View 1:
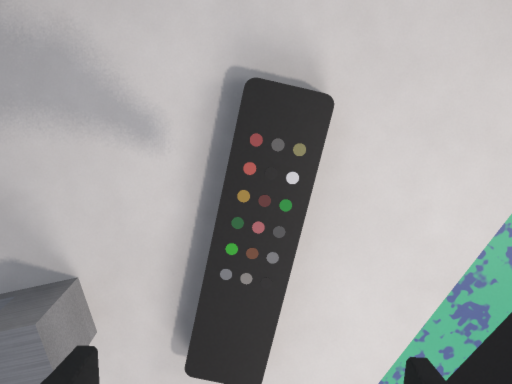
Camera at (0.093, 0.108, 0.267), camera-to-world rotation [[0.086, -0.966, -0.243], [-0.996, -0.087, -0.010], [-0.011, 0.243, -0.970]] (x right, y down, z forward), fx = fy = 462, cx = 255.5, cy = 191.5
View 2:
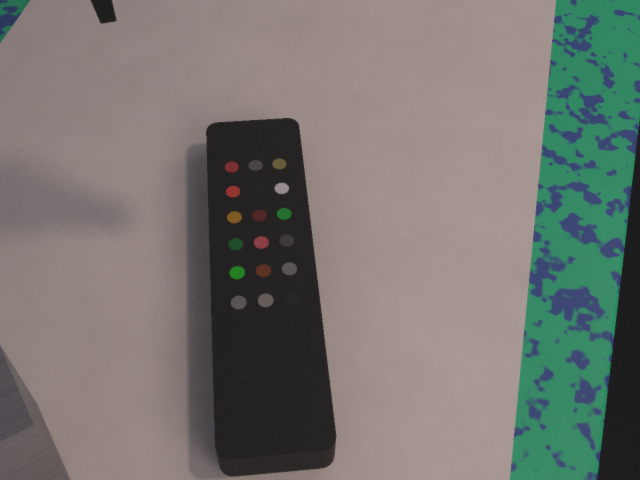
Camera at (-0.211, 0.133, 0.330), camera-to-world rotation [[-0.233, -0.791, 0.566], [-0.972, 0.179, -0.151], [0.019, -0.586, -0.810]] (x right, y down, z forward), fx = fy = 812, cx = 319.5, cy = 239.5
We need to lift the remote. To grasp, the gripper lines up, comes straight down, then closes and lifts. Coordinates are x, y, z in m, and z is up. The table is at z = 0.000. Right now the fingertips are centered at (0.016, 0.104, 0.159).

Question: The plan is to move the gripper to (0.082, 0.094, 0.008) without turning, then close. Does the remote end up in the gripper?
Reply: Yes.
